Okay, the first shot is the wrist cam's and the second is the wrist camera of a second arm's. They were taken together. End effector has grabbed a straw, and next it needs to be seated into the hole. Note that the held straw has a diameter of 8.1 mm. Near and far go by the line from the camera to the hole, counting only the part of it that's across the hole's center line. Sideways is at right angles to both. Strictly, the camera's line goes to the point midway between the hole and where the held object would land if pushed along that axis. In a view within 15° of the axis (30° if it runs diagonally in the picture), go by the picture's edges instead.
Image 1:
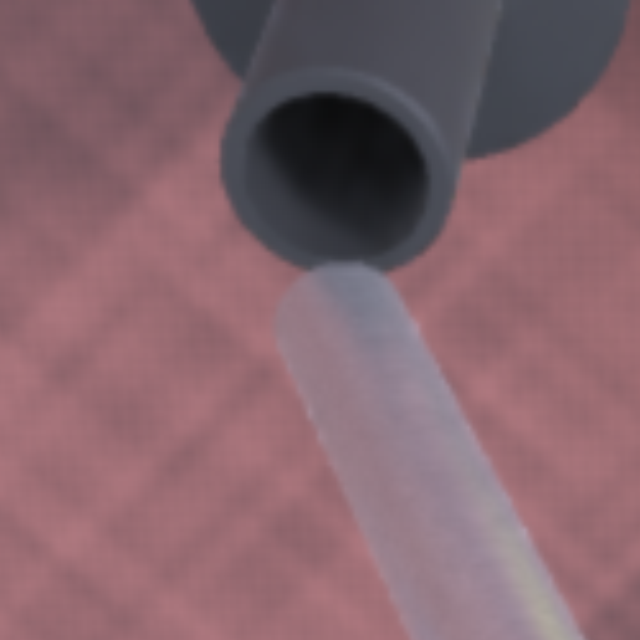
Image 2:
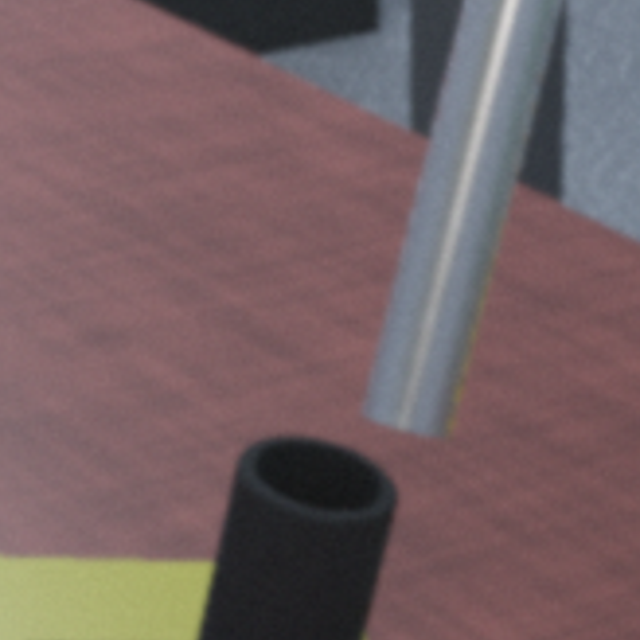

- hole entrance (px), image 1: (336,178)
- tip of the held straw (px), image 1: (339,322)
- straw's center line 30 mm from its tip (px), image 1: (465,576)
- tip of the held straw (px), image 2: (404,425)
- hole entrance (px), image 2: (318,476)
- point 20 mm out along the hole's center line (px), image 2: (366,277)
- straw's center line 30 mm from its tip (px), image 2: (489,93)
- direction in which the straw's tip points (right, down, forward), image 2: [-0.25, 0.97, 0.00]
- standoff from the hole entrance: 7 mm
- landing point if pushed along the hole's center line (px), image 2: (387,494)
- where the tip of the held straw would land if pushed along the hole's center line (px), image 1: (355,266)
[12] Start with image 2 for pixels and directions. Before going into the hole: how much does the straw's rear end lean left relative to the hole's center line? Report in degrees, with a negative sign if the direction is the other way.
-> -1
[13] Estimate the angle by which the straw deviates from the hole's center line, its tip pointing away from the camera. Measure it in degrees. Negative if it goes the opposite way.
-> -21
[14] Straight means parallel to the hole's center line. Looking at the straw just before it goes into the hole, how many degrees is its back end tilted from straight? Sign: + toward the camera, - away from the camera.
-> -21°
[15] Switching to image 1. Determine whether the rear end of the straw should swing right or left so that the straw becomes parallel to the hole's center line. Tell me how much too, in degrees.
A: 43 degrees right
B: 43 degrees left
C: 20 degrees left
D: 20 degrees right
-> C
